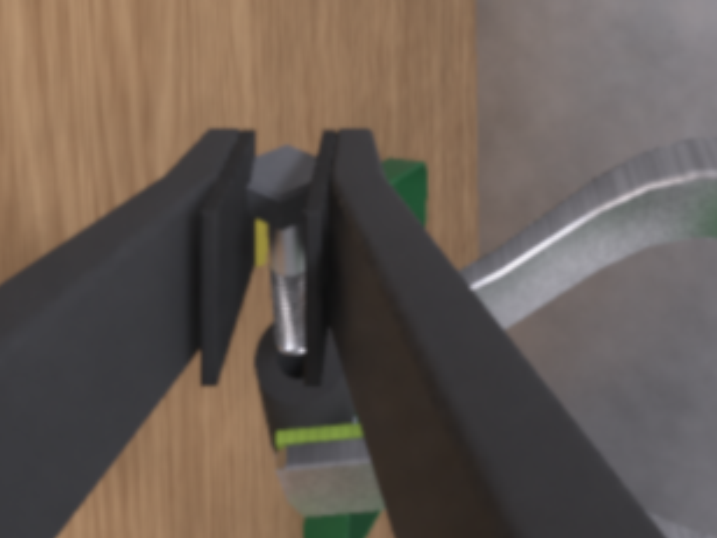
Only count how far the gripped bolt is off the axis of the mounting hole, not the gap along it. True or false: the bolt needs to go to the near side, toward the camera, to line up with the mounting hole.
False
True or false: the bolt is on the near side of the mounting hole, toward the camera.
True
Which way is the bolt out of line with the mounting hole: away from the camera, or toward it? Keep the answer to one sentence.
It is out of line toward the camera.
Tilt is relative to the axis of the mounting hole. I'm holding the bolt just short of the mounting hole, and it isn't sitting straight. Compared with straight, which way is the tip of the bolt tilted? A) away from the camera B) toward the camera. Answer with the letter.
B
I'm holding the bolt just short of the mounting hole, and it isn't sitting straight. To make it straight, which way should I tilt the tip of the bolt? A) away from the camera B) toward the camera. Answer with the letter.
A
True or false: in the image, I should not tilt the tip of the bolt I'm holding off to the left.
True
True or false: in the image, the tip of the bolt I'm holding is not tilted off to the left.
False
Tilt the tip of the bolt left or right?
Right
